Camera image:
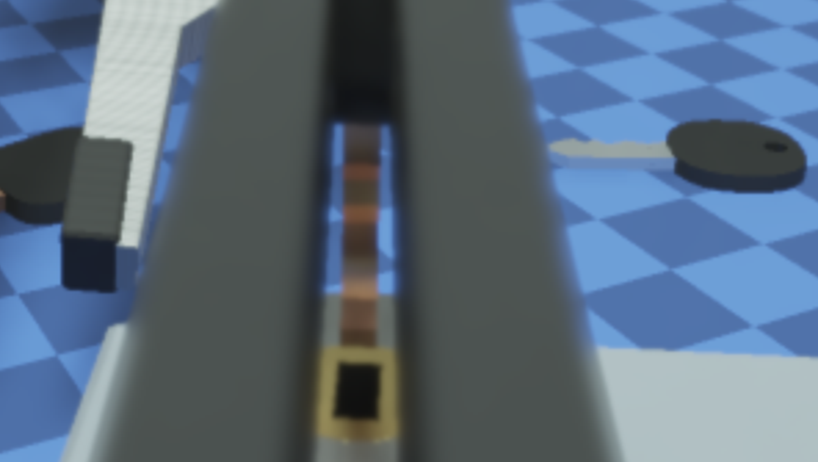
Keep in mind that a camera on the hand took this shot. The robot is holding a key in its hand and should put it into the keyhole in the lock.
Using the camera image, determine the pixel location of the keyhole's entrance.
[357, 390]

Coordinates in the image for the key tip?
[358, 340]

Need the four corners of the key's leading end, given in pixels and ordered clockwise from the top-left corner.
[341, 332], [376, 333], [376, 348], [340, 347]

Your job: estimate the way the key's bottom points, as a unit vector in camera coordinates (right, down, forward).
[0.00, 0.96, 0.26]

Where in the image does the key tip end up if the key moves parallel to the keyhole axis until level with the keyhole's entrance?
[358, 376]

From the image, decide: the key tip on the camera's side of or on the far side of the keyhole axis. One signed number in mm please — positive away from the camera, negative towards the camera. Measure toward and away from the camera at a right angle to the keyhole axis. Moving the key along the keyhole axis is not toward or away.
1.9

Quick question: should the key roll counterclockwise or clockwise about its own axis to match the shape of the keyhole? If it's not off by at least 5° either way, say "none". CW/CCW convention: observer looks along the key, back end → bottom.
none

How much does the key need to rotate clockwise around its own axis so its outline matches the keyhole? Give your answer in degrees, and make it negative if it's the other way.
2

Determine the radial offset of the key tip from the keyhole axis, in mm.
1.9 mm
